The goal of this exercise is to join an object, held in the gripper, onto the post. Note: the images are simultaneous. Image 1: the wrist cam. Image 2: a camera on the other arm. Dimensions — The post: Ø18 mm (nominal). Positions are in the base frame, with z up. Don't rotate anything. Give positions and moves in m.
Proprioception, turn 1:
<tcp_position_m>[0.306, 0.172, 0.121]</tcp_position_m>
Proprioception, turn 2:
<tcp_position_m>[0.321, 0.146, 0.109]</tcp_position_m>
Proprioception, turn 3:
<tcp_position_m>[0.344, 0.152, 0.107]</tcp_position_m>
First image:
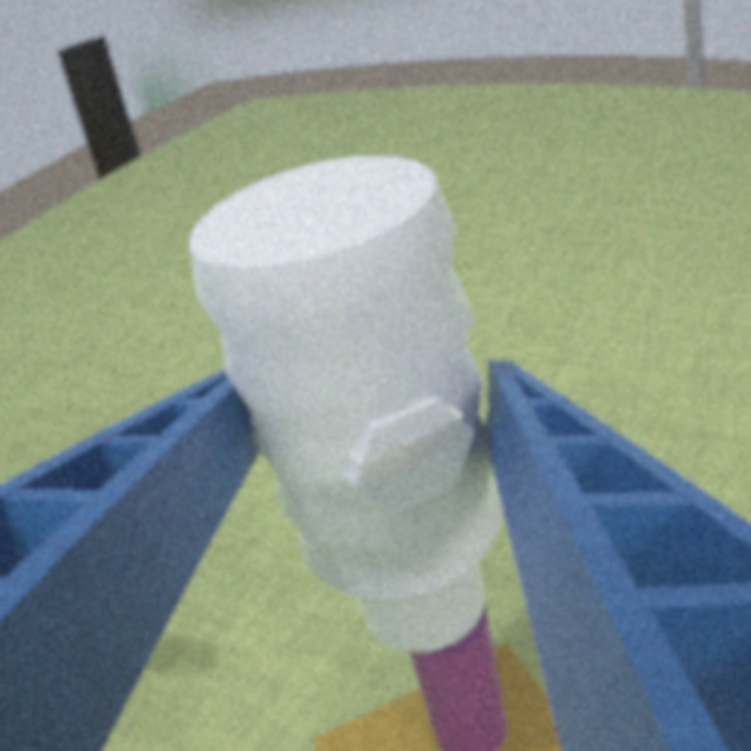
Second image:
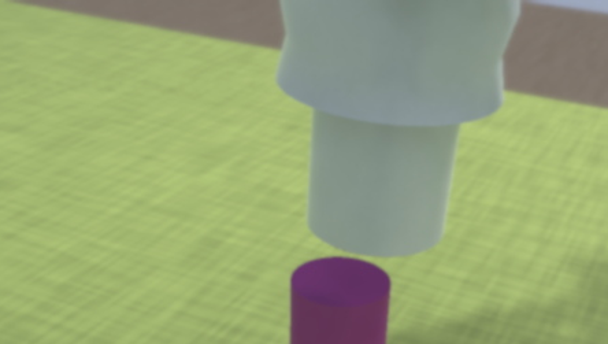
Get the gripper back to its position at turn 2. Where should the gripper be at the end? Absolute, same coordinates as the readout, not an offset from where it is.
[0.321, 0.146, 0.109]

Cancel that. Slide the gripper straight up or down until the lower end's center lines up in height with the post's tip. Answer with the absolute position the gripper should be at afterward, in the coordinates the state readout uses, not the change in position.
[0.344, 0.152, 0.095]

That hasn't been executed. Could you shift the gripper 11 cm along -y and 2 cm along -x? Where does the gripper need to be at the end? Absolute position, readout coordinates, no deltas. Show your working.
Now at [0.344, 0.152, 0.107]
Move by [-0.020, -0.110, 0.000]
x: 0.344 - 0.020 = 0.324
y: 0.152 - 0.110 = 0.042
z: 0.107 + 0.000 = 0.107
Answer: [0.324, 0.042, 0.107]
